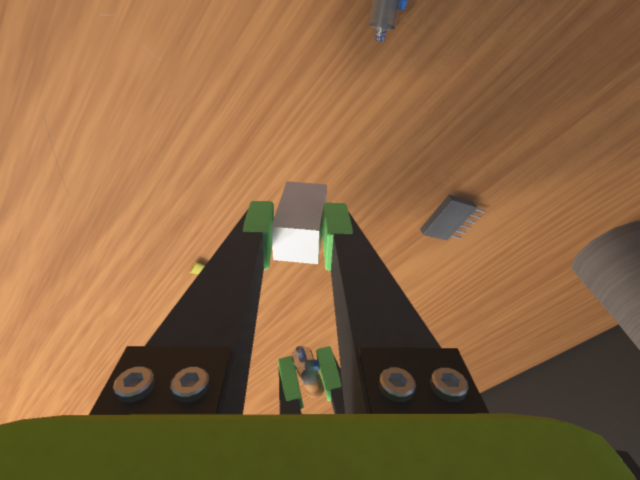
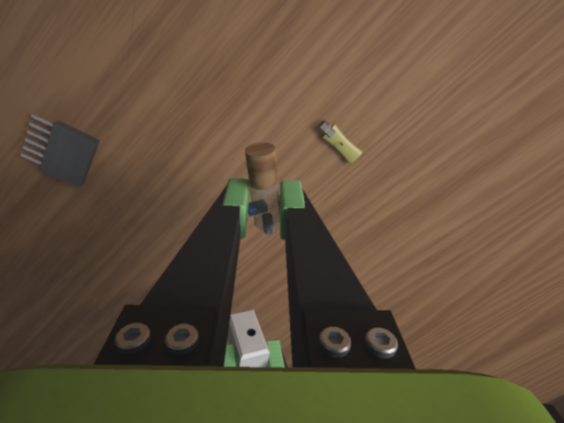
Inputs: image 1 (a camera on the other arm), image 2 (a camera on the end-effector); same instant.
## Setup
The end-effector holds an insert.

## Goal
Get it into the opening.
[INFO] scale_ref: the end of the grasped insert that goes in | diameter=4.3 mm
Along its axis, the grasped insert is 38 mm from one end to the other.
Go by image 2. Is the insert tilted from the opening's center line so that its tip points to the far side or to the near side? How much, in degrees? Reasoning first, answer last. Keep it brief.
If it were straight, the insert would be seen about 54° from end-on
It's seen about 49° from end-on
Its back end leans 54 - 49 = 5° to the near side, so its tip points to the far side
So: far side, 5°
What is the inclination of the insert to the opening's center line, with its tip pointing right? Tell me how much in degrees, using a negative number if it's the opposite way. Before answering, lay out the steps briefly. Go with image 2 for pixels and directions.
Tip at [268, 231]
30 mm back along its center line: [262, 168]
If it were straight, that would be at [279, 166]
The difference has a component of 17.0 px left
At about 2.75 px/mm, that's 17.0 / 2.75 = 6.2 mm
Its back end leans asin(6.2 / 30) = 12° that way, so its tip points right
So: 12
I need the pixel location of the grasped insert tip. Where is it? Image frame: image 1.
[299, 349]
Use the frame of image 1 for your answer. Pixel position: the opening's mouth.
[296, 240]
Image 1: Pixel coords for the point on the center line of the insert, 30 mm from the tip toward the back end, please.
[312, 381]
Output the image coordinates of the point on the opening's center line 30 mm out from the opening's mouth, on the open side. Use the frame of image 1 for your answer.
[297, 294]
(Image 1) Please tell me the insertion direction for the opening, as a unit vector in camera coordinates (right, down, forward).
[0.02, -0.76, -0.65]
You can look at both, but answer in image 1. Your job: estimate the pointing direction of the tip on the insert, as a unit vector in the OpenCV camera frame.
[-0.21, -0.77, -0.61]
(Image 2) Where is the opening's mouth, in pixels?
[251, 332]
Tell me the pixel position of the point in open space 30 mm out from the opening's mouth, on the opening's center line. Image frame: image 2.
[257, 293]
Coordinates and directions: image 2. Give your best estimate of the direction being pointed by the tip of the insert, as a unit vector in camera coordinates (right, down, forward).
[0.06, 0.79, 0.61]
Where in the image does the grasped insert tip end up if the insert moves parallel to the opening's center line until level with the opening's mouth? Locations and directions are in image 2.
[251, 334]
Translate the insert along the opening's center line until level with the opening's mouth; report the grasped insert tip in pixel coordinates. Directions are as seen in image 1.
[297, 243]
